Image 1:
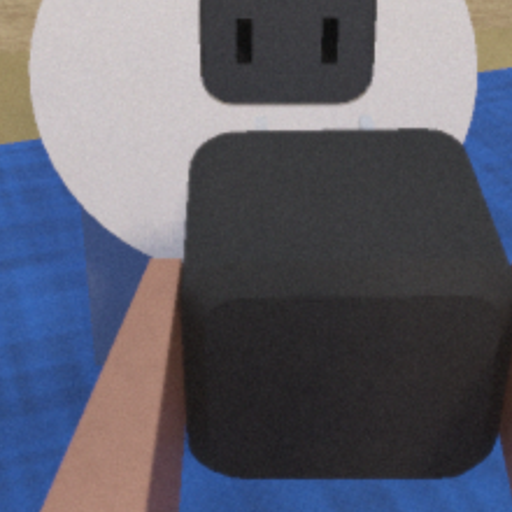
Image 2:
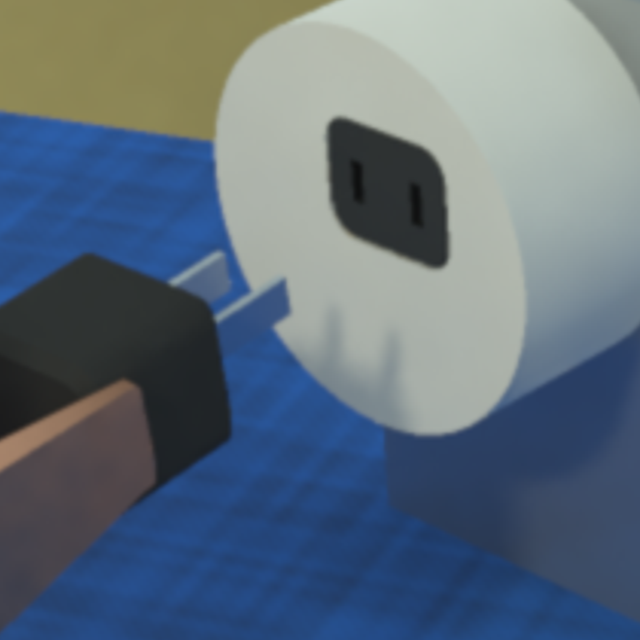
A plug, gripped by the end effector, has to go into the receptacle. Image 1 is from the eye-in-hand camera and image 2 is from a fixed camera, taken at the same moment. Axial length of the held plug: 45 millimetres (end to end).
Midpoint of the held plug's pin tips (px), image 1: (311,136)
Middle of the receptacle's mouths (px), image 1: (286,41)
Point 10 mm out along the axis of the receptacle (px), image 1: (288,65)
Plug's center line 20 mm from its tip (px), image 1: (324,229)
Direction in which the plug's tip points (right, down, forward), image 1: [0.03, -0.54, 0.84]
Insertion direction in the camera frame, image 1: [0.06, -0.46, 0.89]
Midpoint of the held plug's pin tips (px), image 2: (256,281)
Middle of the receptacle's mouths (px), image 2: (386,193)
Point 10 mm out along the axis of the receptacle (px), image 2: (339,216)
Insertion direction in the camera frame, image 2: [0.69, -0.32, 0.65]
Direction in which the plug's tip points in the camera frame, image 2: [0.66, -0.41, 0.63]
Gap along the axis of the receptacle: 29.8 mm
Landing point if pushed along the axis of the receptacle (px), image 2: (399,209)
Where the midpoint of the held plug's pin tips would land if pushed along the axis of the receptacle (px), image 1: (303,53)
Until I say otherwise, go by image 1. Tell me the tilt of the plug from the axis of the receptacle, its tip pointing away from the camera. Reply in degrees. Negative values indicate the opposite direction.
-6
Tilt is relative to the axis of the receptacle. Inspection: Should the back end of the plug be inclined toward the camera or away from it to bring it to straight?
The back end should be inclined 6° toward the camera.
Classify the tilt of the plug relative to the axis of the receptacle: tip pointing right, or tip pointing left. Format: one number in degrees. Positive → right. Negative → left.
-1
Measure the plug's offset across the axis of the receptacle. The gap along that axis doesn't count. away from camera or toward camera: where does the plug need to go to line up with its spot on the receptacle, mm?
toward camera, 2.1 mm
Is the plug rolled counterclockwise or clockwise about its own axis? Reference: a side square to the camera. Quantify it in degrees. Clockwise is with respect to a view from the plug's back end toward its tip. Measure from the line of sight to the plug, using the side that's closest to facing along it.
8° clockwise
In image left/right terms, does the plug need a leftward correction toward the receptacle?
Yes
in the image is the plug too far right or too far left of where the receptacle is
too far right
